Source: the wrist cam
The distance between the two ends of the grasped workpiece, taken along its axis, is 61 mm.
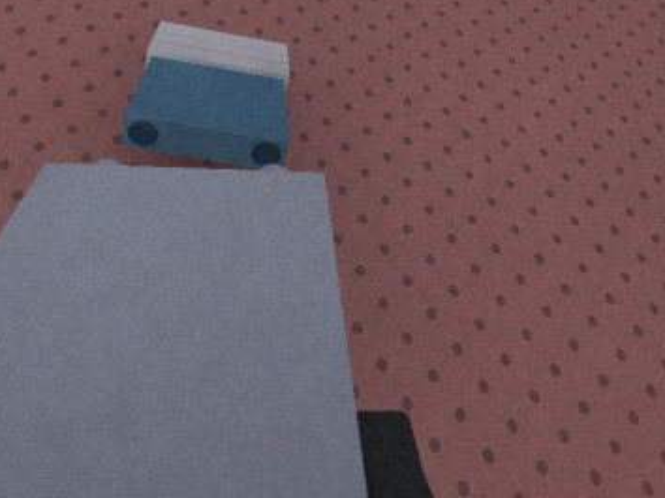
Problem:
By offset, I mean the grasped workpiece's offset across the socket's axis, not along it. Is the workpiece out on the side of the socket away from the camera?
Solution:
No
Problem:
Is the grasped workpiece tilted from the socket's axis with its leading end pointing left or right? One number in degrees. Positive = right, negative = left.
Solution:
1
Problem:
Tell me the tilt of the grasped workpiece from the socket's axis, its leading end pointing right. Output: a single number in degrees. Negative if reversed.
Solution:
1
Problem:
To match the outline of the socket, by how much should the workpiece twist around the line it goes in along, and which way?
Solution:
Clockwise, 11°.
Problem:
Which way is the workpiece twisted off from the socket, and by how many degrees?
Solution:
Counterclockwise, 11°
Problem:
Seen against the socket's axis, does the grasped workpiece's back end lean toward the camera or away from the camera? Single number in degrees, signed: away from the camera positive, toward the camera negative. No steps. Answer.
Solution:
3
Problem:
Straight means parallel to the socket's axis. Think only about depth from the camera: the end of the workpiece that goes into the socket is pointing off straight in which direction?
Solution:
Toward the camera
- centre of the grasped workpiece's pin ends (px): [191, 173]
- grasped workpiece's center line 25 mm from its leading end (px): [168, 274]
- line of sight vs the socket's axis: 37°
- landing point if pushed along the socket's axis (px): [205, 102]
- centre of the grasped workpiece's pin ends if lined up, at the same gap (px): [191, 221]
